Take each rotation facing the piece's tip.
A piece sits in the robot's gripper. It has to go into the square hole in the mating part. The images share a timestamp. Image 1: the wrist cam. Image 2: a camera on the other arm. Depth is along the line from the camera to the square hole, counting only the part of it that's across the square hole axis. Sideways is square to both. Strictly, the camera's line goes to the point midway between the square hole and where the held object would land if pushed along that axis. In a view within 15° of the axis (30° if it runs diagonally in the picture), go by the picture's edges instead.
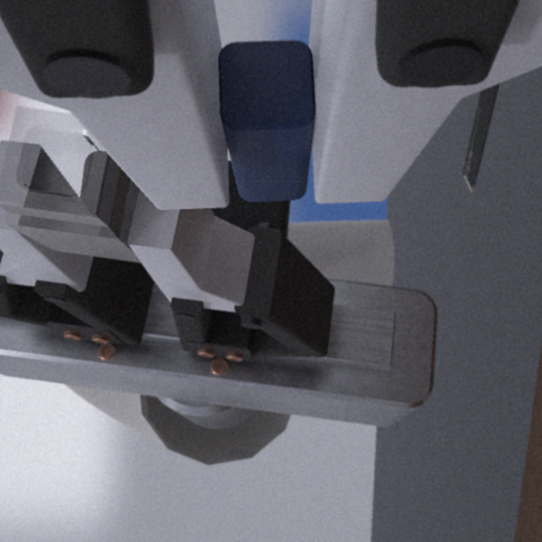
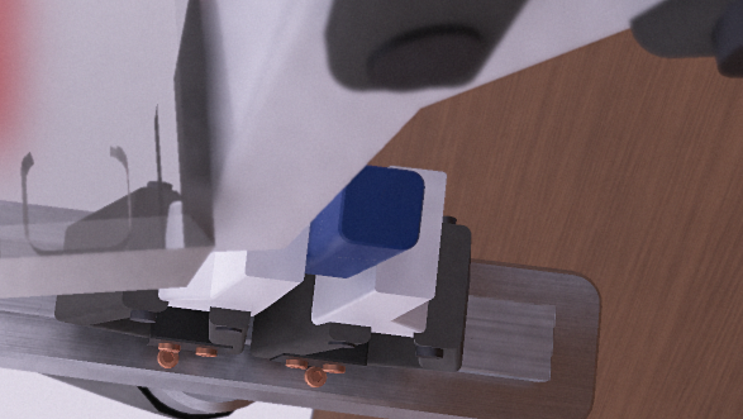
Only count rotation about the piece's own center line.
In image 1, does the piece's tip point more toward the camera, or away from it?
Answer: away
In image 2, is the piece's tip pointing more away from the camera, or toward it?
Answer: toward
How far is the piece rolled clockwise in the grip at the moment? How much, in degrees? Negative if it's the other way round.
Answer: 0
